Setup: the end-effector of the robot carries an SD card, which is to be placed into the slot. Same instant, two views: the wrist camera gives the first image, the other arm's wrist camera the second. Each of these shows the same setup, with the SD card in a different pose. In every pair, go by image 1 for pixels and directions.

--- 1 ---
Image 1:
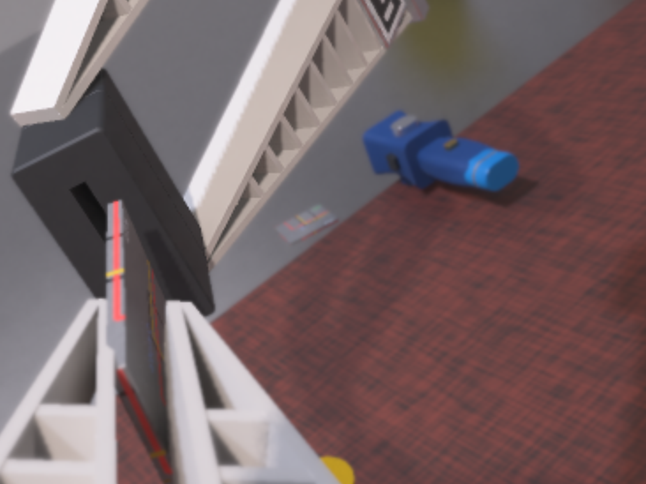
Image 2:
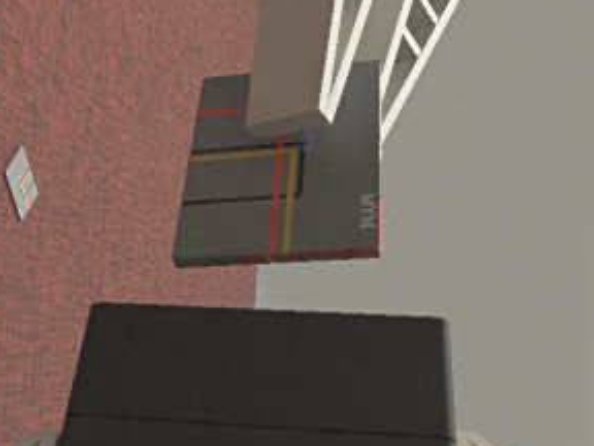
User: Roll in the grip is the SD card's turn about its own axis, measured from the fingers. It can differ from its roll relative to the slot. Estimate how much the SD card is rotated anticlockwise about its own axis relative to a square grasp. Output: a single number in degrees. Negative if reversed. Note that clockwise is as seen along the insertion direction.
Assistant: 22

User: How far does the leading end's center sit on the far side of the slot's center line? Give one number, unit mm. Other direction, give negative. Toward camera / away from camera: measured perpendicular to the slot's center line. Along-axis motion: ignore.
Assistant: -2

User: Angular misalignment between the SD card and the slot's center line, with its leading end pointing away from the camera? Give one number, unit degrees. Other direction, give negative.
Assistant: 0

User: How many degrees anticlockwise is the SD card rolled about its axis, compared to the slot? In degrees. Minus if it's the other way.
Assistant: -8

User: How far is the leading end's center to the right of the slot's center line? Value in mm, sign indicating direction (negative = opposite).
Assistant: 4

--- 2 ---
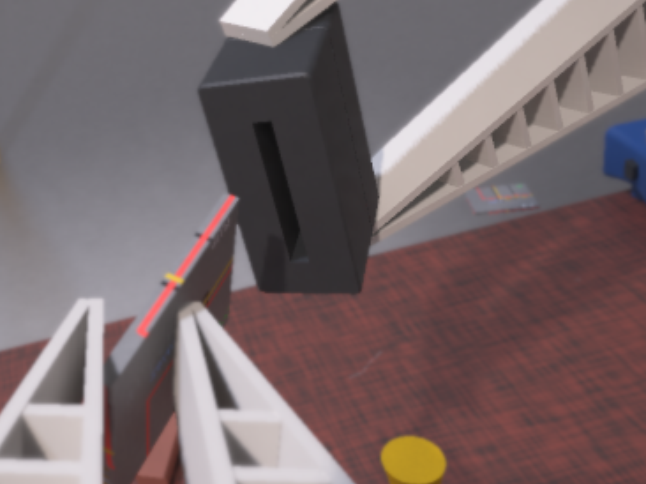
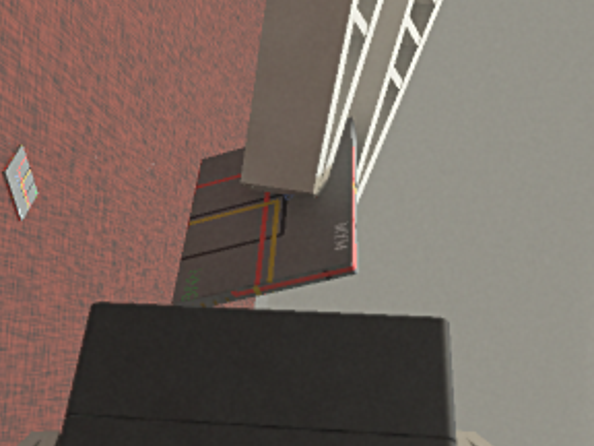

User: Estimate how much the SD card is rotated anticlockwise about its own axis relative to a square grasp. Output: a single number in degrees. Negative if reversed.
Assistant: 4

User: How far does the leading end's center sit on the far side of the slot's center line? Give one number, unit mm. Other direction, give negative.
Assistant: 4

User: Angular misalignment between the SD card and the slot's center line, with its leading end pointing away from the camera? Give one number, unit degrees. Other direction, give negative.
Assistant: -5

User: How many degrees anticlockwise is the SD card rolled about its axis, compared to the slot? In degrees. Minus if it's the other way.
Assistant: -19

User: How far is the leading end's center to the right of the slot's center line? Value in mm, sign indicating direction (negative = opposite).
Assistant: -4

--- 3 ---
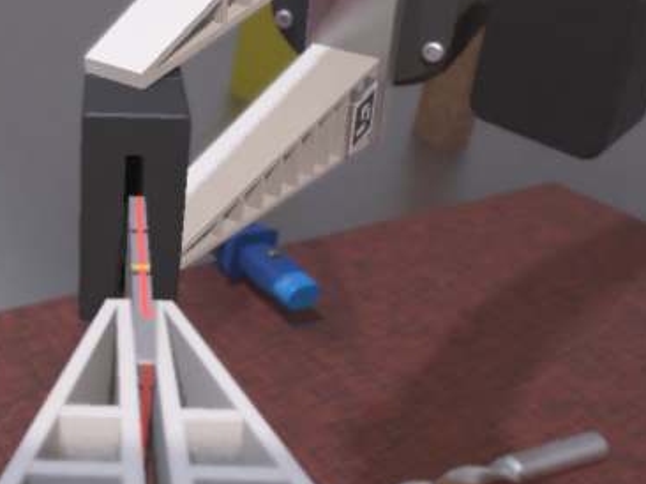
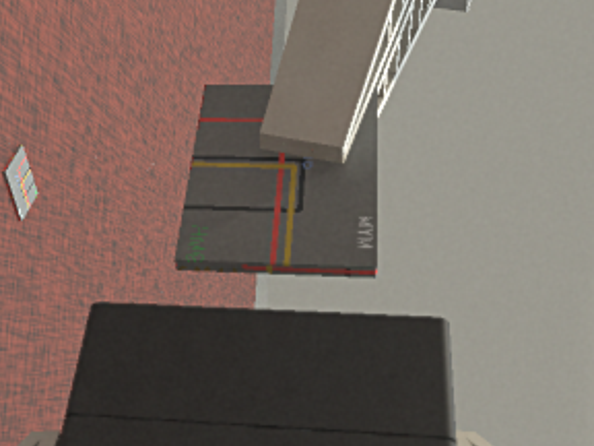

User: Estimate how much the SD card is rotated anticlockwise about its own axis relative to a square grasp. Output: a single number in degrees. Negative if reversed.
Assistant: 0

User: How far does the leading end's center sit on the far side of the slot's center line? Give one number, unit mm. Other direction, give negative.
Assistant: 0

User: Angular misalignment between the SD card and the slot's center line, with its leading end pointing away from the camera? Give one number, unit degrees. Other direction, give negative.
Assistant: 0

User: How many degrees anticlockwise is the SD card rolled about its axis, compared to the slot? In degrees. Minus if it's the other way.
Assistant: 0

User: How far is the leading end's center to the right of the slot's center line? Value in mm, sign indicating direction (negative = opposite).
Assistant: 0

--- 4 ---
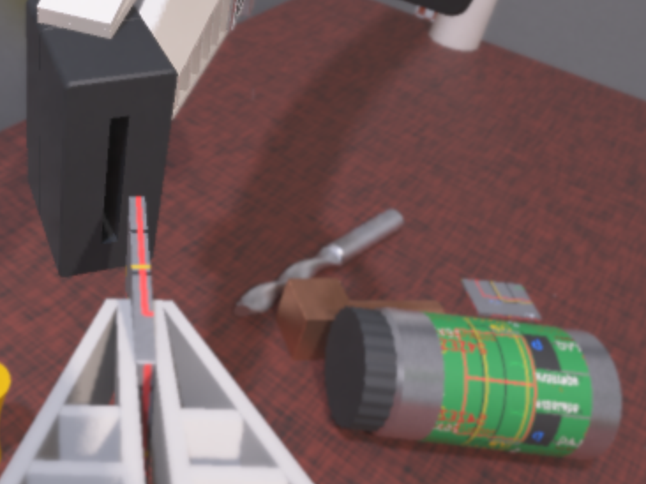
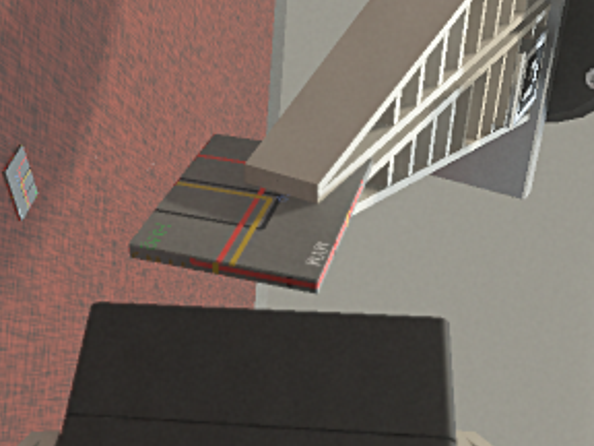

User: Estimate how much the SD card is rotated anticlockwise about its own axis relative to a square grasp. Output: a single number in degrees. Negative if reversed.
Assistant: 0

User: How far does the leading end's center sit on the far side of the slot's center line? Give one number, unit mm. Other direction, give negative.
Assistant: 6

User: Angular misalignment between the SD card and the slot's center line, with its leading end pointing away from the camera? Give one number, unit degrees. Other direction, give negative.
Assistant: 18

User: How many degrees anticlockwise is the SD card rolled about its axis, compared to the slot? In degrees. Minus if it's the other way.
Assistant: 0

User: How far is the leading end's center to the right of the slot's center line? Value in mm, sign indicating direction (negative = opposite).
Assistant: -2

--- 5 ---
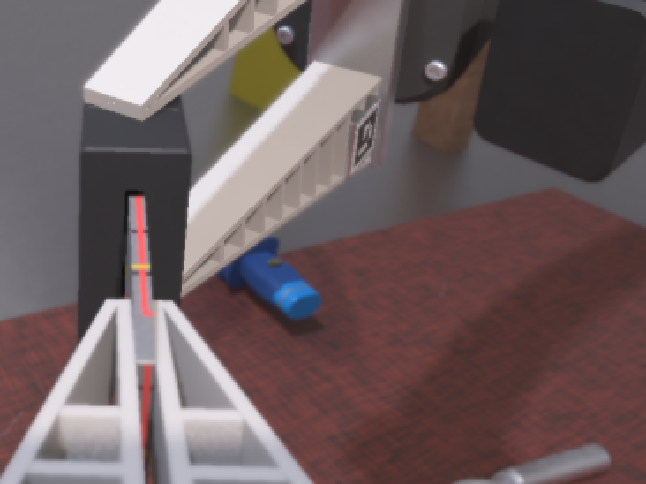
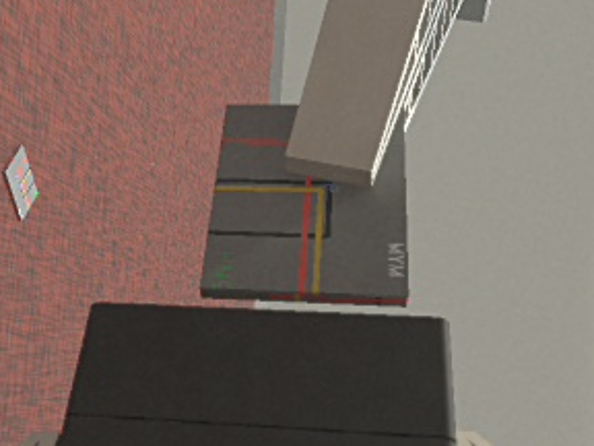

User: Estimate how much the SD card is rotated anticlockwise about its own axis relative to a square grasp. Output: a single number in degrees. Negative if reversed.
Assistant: 0

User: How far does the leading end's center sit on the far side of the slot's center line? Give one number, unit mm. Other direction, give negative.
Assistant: -4

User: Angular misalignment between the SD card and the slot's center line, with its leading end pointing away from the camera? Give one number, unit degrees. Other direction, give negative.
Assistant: 0

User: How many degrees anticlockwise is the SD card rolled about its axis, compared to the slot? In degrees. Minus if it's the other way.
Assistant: 0

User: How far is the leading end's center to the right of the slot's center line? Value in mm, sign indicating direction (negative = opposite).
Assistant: 0

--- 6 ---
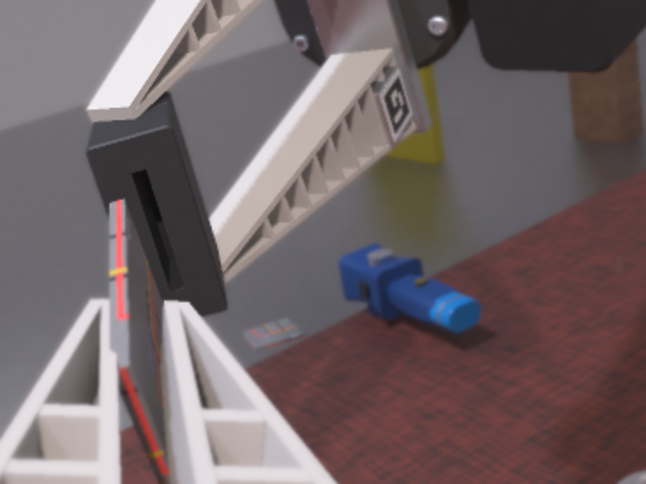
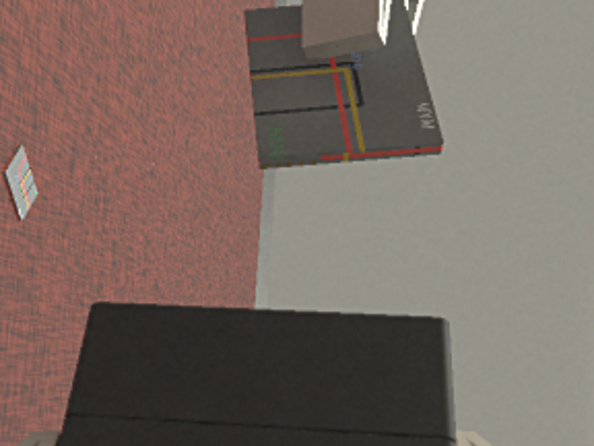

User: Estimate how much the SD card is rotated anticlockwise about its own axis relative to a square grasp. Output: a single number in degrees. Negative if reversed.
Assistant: 20

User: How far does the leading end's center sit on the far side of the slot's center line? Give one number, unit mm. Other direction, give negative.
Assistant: -8

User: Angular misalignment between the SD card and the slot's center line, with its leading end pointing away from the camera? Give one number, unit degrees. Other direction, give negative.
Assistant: -8

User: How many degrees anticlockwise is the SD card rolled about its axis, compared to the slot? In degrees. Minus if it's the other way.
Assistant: 0

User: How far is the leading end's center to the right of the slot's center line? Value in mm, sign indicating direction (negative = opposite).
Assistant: -2
